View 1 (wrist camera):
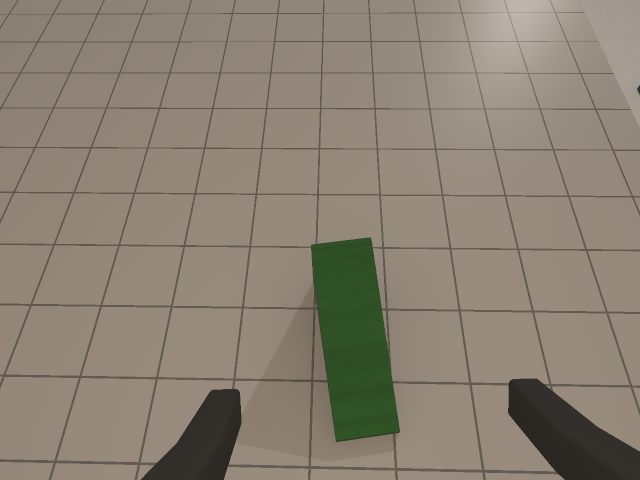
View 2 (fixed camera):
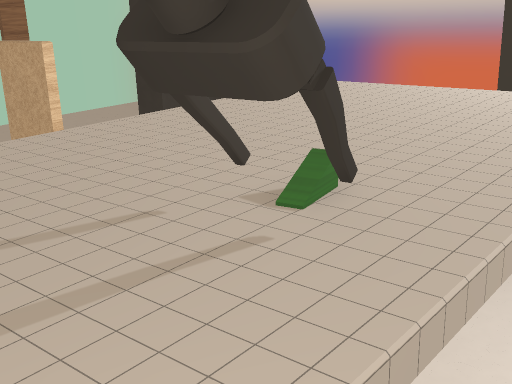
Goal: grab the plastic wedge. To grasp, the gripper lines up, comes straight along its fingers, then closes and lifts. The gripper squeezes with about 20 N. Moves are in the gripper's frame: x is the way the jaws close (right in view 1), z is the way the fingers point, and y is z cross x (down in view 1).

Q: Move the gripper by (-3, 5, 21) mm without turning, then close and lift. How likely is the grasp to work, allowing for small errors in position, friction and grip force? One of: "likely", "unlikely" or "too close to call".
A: unlikely

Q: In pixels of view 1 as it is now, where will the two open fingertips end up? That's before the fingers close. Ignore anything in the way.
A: (243, 391) and (475, 383)
